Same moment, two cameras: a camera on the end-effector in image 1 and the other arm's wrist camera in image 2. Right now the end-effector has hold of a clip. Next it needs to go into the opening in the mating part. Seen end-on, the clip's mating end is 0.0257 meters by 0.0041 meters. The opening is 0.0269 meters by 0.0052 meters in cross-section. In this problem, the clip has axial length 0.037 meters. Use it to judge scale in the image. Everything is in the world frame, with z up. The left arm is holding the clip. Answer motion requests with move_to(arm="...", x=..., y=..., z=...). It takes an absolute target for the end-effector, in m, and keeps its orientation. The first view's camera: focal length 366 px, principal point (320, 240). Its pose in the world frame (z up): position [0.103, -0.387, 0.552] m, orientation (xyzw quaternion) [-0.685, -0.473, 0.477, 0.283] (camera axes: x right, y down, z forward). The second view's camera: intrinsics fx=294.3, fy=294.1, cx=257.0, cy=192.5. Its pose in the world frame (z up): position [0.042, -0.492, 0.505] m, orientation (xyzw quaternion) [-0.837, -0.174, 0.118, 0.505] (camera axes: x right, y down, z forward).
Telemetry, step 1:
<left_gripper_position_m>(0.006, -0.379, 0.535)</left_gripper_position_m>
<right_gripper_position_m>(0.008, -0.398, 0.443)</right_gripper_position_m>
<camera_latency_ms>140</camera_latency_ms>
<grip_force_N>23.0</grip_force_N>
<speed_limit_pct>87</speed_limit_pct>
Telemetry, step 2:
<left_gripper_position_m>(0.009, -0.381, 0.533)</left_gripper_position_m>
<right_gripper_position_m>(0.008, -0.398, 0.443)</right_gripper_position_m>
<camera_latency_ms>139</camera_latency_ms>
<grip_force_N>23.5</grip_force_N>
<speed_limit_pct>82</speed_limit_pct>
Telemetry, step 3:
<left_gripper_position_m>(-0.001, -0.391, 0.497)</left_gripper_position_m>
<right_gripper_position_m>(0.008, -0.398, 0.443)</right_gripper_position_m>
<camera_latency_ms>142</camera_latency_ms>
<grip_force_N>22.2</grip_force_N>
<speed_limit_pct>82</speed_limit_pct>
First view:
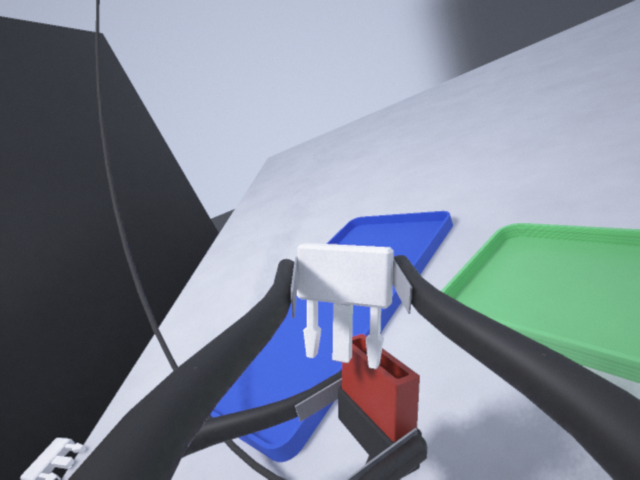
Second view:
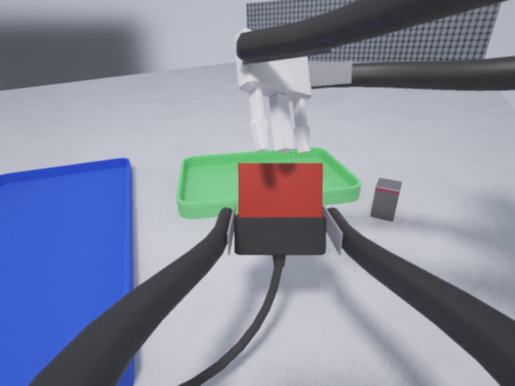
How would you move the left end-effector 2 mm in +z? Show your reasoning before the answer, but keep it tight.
Now at (-0.001, -0.391, 0.497)
Move by (0.000, 0.000, 0.002)
x: -0.001 + 0.000 = -0.001
y: -0.391 + 0.000 = -0.391
z: 0.497 + 0.002 = 0.499
So: move_to(arm="left", x=-0.001, y=-0.391, z=0.499)
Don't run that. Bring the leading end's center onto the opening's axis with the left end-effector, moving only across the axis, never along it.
move_to(arm="left", x=-0.007, y=-0.379, z=0.491)
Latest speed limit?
82%
